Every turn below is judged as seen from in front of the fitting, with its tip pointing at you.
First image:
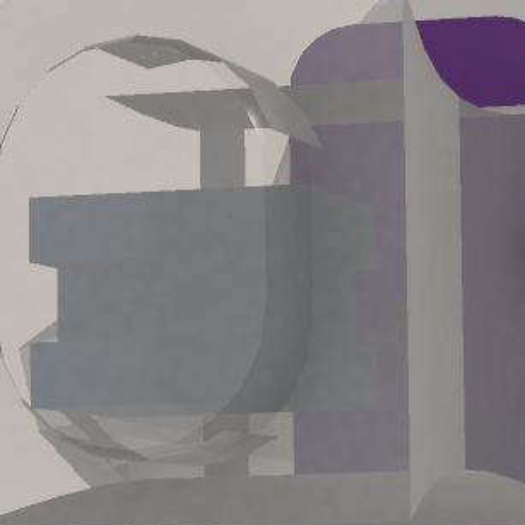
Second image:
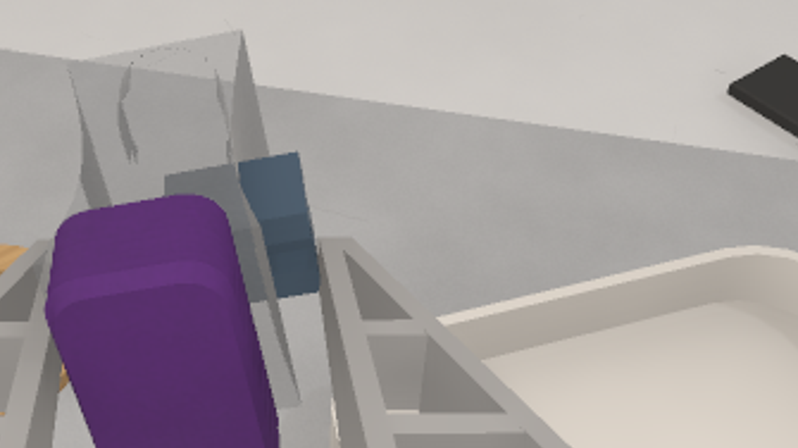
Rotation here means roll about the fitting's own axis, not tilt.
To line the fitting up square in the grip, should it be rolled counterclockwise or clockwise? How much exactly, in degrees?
12° counterclockwise
